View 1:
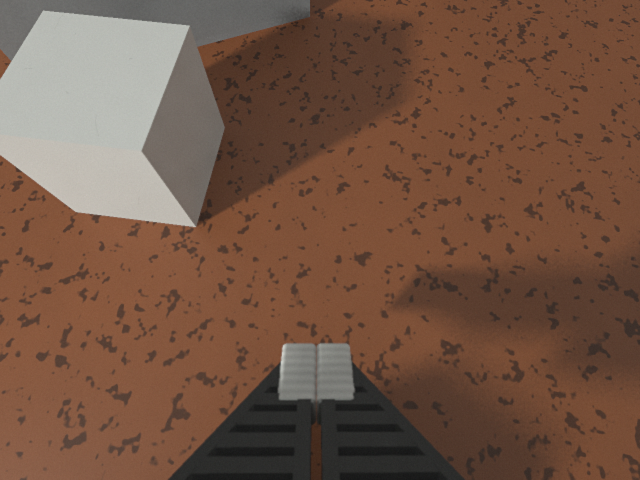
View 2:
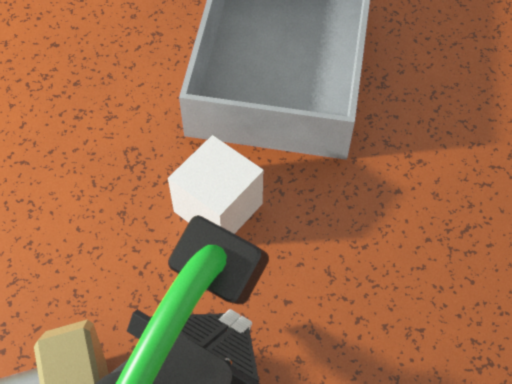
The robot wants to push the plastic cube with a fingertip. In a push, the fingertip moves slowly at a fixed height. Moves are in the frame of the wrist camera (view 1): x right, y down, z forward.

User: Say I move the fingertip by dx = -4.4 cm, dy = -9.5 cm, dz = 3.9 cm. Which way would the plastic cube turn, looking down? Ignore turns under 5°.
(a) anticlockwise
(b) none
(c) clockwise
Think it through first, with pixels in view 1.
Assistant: The push goes from [316, 355] to [197, 61].
In view 1, it goes mostly up.
The center of mass is at [126, 128]. Projected to the push's height, it's at [129, 132].
The push's line passes right of the center of mass.
Pushing up, right of the center of mass, turns it counterclockwise.
Answer: a
